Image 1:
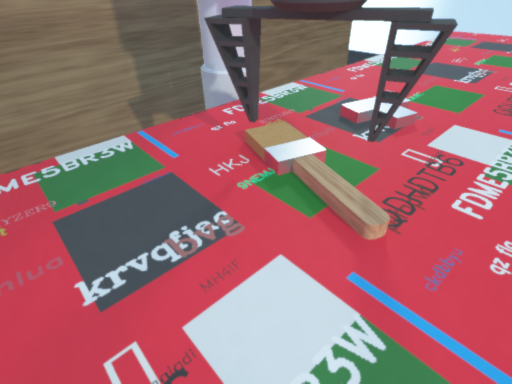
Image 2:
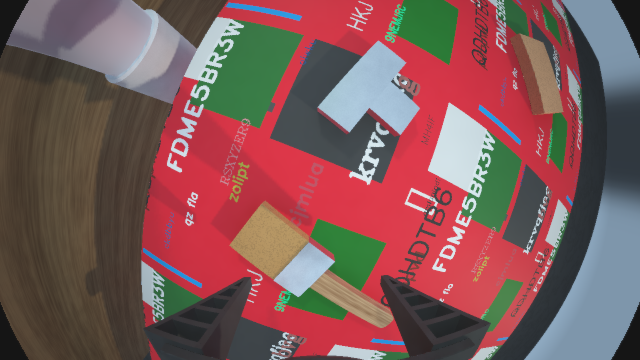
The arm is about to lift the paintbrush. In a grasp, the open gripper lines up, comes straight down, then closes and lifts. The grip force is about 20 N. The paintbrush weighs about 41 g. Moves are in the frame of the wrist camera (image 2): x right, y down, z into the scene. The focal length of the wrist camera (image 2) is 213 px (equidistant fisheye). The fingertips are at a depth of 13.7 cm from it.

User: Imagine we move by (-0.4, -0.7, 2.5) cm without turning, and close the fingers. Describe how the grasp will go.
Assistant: A finger hits the paintbrush on the way in.

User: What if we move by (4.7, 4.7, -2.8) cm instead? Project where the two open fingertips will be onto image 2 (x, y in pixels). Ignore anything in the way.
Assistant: (317, 358) and (441, 338)
